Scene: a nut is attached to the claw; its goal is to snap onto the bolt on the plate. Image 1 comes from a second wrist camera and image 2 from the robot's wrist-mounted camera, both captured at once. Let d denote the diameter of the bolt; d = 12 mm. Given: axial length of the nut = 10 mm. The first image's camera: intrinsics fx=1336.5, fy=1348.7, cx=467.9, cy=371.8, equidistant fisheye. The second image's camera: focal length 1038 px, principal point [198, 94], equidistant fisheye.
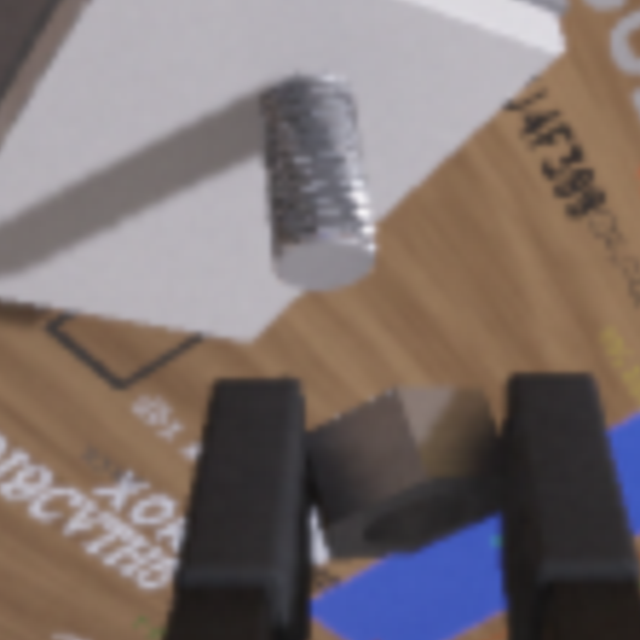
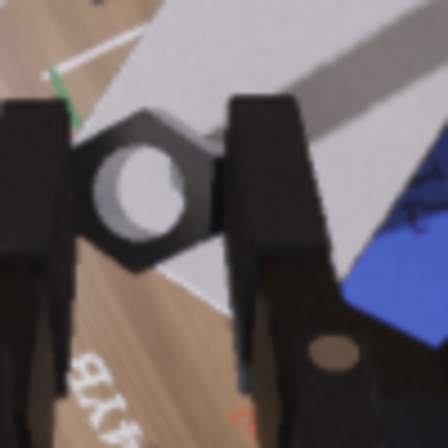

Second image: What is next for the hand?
Tilt the nut's tail end 10° to the right, pivoting on its leading end. Shift the nut 4.8 mm to the right and 1.4 mm toward the top of the picture. Then push it straight on.
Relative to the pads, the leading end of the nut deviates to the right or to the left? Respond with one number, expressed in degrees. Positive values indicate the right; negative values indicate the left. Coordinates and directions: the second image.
16
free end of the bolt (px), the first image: [324, 266]
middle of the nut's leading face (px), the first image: [390, 431]
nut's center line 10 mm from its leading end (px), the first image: [419, 517]
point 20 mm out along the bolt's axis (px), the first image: [344, 430]
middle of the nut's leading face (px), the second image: [160, 188]
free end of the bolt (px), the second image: [203, 172]
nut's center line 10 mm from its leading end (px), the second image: [139, 192]
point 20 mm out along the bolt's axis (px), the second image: [194, 178]
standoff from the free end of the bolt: 21.3 mm
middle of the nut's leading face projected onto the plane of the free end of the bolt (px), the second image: [174, 180]
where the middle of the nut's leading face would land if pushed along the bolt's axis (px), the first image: [366, 255]
